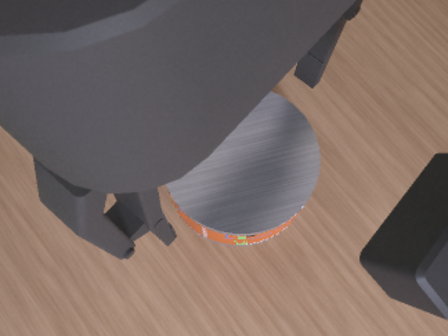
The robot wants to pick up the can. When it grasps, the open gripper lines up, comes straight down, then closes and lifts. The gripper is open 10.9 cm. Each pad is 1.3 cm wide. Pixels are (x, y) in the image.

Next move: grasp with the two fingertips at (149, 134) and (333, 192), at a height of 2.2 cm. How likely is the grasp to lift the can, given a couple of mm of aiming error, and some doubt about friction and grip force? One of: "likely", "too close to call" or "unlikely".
likely
